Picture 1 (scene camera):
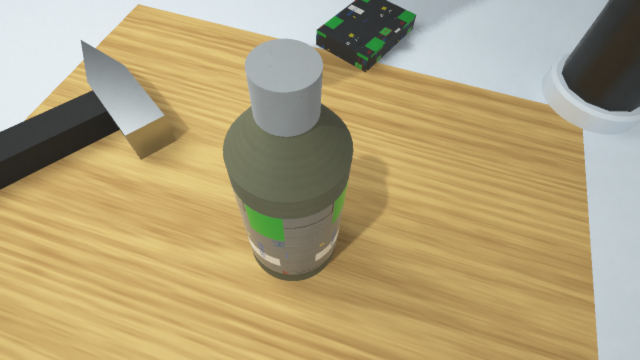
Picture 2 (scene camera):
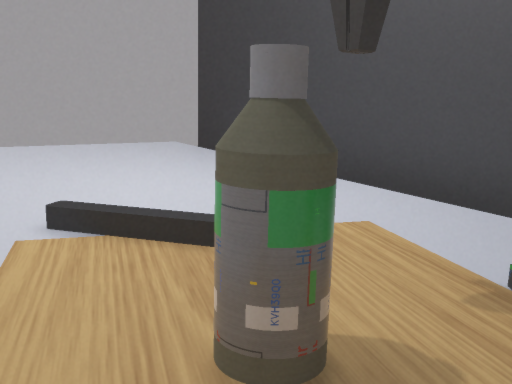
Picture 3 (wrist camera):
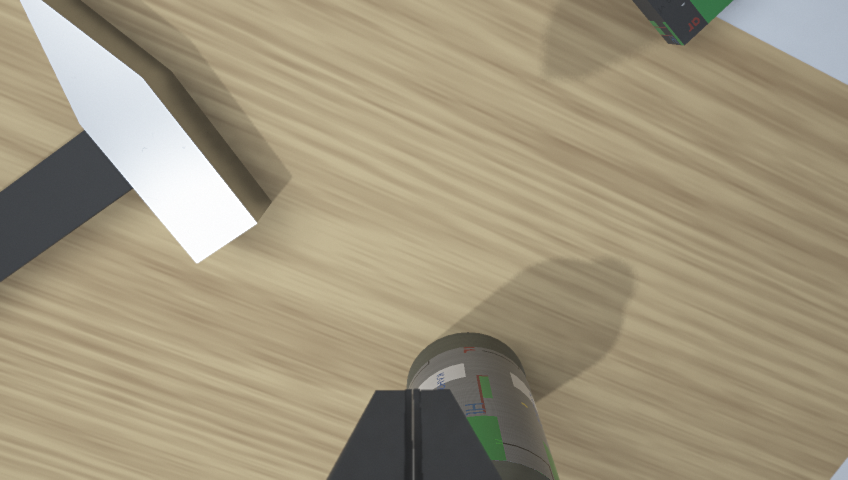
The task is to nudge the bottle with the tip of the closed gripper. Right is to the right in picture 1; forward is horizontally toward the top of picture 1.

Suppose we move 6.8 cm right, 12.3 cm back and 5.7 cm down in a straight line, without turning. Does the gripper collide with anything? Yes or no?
Yes
